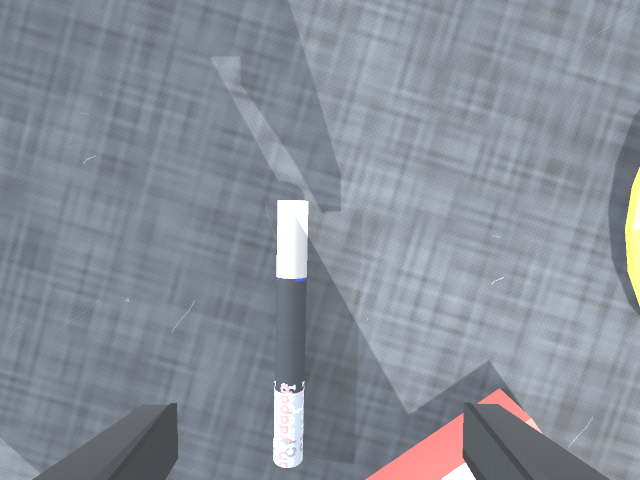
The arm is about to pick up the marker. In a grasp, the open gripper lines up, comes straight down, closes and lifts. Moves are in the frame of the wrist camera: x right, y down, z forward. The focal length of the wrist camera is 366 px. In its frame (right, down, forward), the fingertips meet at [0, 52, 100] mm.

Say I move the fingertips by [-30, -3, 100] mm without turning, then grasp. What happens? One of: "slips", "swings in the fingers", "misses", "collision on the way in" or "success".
success

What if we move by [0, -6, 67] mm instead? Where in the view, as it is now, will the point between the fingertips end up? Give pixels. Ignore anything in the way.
[320, 340]

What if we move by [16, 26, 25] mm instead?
[365, 466]

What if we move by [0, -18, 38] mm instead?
[320, 329]
